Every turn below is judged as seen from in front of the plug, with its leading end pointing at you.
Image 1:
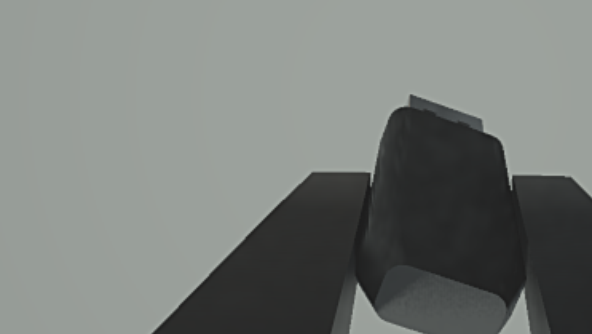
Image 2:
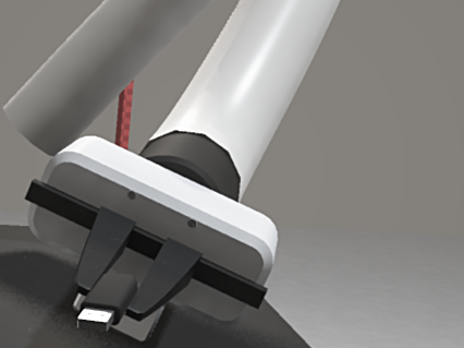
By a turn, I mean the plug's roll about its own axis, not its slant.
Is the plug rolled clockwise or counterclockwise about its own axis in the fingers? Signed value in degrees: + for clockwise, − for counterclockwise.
-19

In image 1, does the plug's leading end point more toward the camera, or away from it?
away

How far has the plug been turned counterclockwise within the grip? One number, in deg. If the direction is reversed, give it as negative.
19
